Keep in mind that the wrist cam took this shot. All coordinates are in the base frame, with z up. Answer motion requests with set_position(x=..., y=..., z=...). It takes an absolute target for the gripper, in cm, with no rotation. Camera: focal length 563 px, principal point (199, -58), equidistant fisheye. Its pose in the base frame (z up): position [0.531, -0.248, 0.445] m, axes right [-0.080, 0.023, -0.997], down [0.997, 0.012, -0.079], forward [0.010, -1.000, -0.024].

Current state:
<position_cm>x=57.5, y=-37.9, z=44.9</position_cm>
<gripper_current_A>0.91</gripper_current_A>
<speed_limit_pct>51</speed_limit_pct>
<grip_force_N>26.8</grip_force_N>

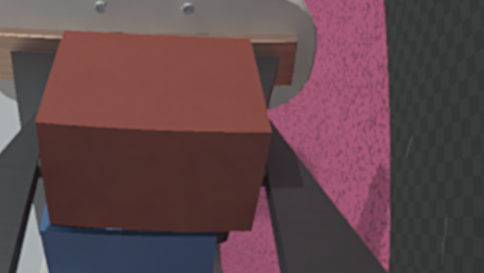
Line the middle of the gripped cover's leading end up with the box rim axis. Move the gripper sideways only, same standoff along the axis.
set_position(x=57.5, y=-37.8, z=45.4)
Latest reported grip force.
26.8 N
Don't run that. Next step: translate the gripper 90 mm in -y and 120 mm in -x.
set_position(x=45.5, y=-46.9, z=44.9)
